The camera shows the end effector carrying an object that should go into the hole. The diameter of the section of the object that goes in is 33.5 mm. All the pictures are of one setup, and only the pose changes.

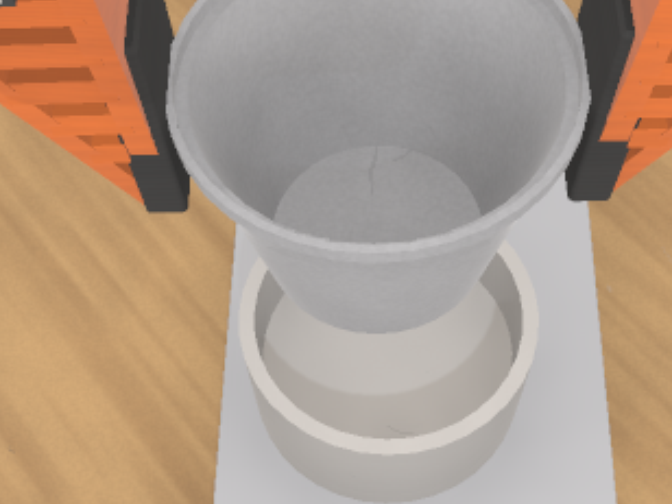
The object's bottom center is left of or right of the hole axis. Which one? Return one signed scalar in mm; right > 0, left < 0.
-1.8

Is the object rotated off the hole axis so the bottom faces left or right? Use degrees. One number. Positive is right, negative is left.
0

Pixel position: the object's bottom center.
(377, 234)

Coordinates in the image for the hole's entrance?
(387, 314)

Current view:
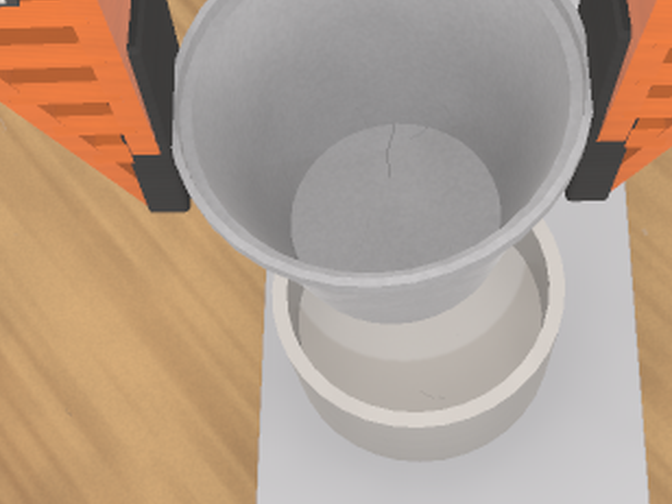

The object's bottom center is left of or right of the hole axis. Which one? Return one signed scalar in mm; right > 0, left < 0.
-2.4

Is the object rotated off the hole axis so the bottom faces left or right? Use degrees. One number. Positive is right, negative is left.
1

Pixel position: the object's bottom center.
(394, 219)

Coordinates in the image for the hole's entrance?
(416, 286)

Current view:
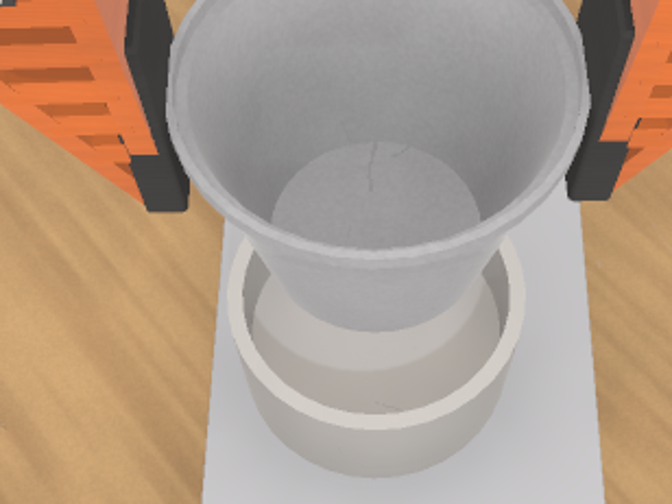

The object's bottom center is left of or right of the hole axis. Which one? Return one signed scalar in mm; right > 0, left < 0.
0.0

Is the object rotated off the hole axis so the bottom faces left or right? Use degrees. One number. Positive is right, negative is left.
0

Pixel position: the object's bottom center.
(375, 232)

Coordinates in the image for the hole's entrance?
(375, 290)

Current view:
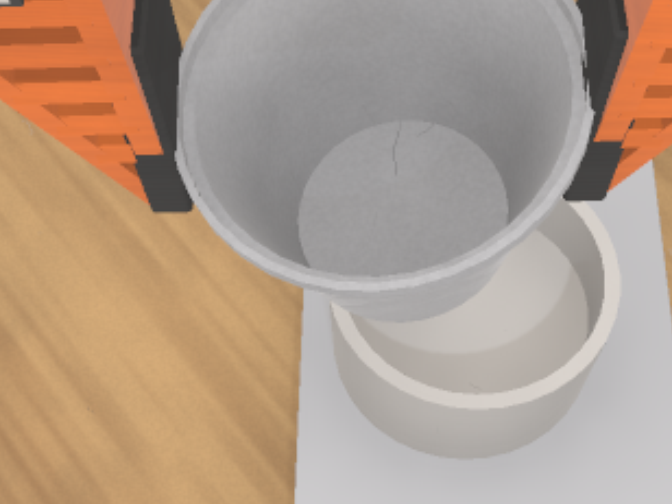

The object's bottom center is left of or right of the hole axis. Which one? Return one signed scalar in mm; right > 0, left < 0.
-12.3

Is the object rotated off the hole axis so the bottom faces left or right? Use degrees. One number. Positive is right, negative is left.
6

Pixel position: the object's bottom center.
(401, 217)

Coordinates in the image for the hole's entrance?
(472, 274)

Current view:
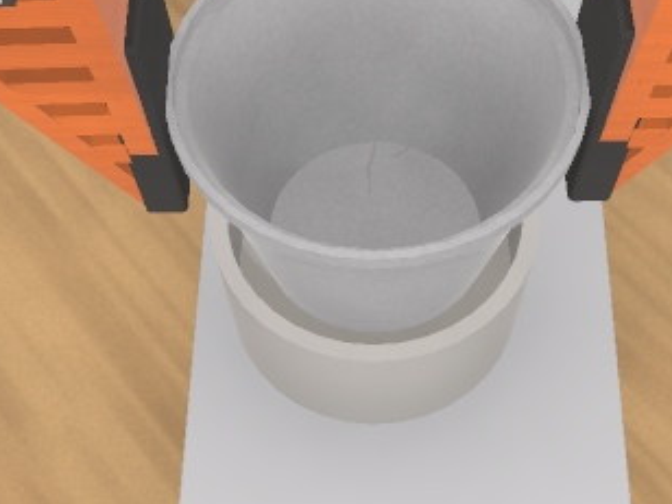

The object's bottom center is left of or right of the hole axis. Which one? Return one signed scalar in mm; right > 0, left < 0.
0.1

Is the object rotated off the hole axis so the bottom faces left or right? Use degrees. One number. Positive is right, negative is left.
0

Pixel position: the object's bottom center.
(374, 232)

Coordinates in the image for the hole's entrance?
(374, 211)

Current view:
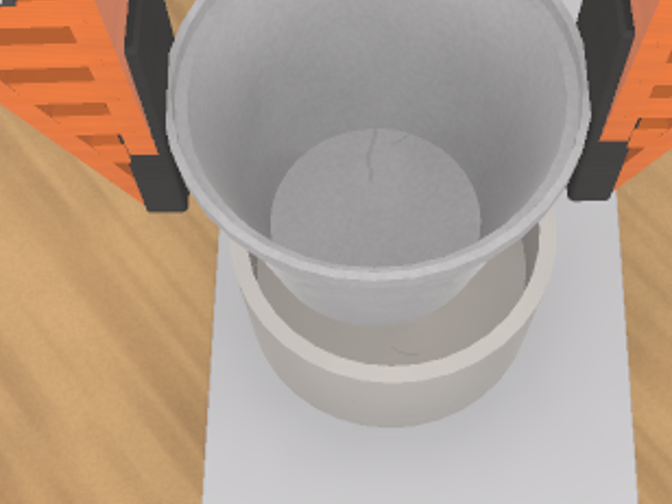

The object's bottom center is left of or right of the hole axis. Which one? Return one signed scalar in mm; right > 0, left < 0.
-2.6

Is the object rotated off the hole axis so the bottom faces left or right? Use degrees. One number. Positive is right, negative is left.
0

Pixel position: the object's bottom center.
(375, 223)

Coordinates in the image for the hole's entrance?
(392, 227)

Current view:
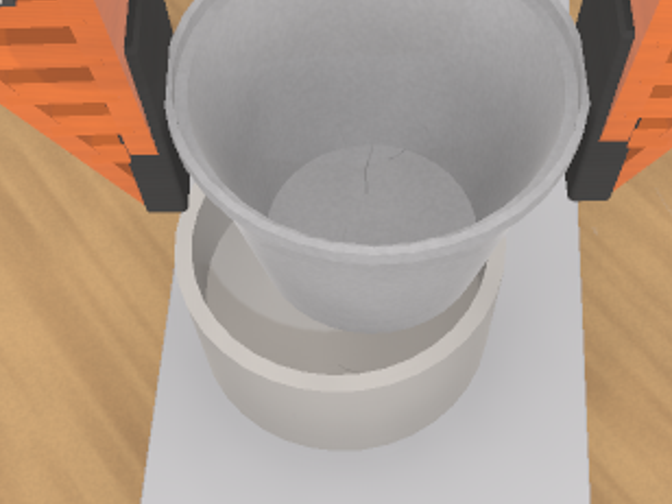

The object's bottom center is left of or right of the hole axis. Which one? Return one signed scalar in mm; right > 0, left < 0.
4.8

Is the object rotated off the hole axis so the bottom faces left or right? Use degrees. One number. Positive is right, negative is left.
-1

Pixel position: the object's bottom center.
(371, 234)

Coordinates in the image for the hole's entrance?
(339, 239)

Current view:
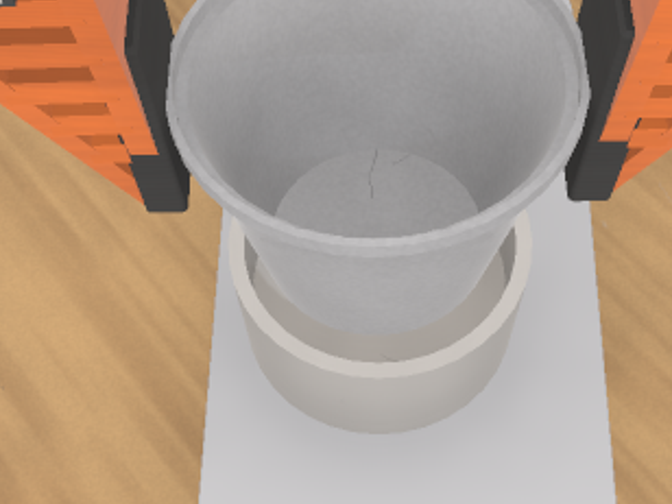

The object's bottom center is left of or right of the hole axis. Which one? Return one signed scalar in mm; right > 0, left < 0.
-0.4

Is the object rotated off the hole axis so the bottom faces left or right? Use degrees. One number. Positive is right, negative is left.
0

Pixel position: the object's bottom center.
(376, 237)

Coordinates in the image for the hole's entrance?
(379, 239)
